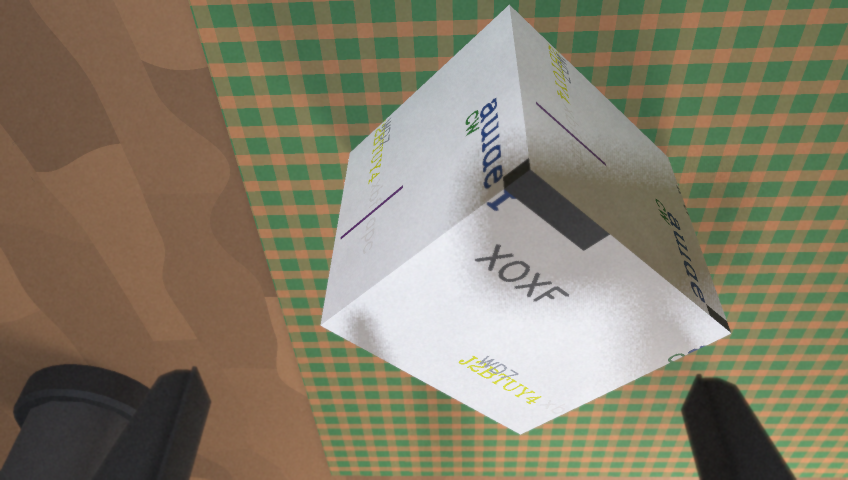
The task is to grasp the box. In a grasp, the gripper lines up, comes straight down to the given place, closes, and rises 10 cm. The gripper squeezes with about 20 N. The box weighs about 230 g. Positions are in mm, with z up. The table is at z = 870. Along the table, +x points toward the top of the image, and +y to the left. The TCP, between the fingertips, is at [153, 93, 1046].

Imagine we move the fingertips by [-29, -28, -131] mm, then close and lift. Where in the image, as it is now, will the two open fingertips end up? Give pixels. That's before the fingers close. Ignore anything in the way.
[404, 103] and [654, 104]

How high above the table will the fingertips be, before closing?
44 mm

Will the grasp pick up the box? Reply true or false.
false

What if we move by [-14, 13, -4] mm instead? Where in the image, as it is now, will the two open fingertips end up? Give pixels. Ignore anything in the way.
[161, 405] and [594, 412]

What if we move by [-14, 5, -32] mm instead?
[231, 296] and [611, 301]

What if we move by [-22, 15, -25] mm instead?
[188, 343] and [565, 348]

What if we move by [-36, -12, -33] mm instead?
[318, 353] and [665, 358]
